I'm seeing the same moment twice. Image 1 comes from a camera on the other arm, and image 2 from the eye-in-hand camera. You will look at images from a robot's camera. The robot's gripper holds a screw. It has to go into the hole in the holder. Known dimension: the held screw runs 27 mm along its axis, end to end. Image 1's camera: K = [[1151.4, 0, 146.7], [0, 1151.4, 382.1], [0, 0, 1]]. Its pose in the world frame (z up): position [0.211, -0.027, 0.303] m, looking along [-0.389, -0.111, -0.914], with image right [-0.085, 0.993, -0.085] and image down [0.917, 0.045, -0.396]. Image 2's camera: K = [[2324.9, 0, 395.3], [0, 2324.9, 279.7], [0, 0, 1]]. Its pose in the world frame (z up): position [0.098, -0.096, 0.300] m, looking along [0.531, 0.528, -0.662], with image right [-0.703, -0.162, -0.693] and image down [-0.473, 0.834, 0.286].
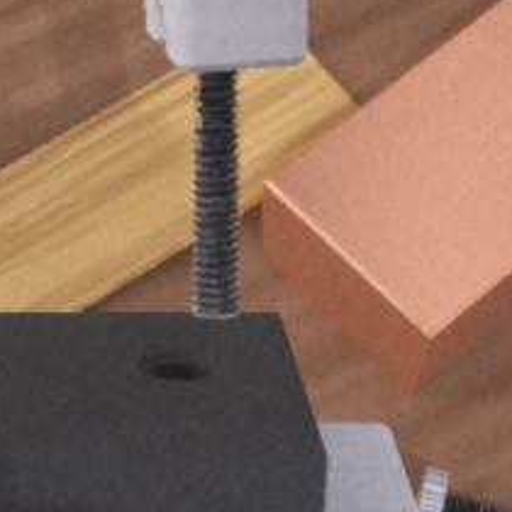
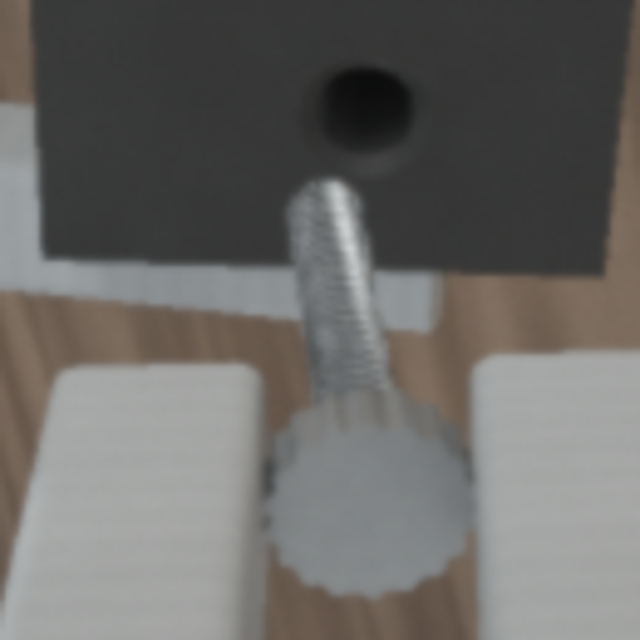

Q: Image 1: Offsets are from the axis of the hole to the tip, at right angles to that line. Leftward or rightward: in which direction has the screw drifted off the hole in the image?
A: Rightward
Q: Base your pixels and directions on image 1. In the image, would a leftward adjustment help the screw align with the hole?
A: Yes
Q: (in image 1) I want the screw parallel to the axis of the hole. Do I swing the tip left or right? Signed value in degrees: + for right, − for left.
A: -1
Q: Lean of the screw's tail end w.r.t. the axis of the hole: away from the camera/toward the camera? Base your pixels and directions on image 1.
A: Away
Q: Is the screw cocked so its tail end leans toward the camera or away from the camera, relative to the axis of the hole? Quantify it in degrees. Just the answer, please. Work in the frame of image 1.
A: Away, 6 deg
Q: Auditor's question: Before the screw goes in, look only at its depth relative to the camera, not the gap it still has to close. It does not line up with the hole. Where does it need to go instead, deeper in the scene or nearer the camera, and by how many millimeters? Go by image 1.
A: Deeper in the scene, 2.0 mm
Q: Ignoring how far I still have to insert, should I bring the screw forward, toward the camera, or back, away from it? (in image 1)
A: I should bring it back.
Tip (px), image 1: (215, 314)
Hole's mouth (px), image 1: (180, 364)
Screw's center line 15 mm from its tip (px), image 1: (216, 126)
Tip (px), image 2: (324, 209)
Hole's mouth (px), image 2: (365, 118)
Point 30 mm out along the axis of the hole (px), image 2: (362, 443)
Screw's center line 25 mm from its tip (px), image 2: (368, 489)
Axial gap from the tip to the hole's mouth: 5.2 mm
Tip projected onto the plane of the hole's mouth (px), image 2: (325, 162)
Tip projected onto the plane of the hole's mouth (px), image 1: (214, 373)
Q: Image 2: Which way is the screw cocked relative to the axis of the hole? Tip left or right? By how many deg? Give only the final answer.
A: Left, 6 deg
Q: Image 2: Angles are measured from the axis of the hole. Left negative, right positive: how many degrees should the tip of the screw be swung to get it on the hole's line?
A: 6°
